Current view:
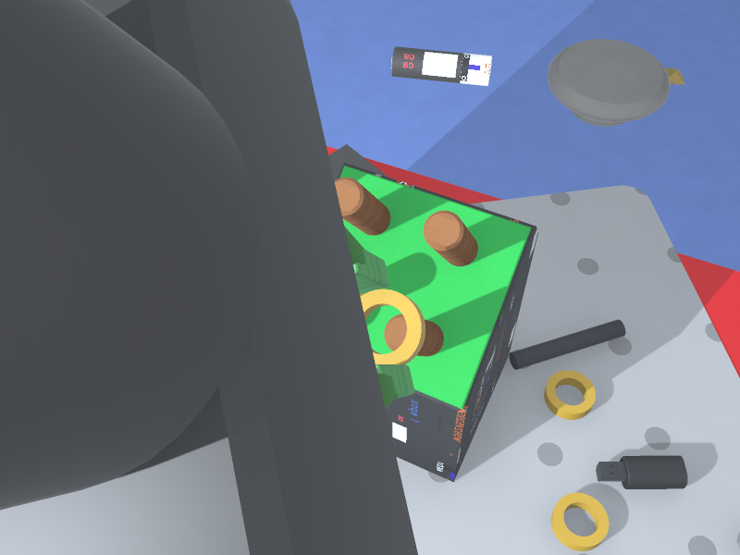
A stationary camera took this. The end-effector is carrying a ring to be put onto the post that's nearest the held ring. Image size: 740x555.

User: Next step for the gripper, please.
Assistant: It's lined up and straight, so slide it straight on.
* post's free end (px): [403, 333]
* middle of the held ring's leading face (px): [387, 329]
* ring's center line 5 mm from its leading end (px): [383, 329]
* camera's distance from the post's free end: 26.7 cm
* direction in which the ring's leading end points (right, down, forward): [0.26, 0.12, 0.96]
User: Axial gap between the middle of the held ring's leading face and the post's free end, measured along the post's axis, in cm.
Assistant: Hard to tell from nearly end-on: probably 1.4 to 4.2 cm. A look from the side would help.
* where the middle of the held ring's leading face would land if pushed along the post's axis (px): [404, 333]
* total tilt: 0°
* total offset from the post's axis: 0.0 cm
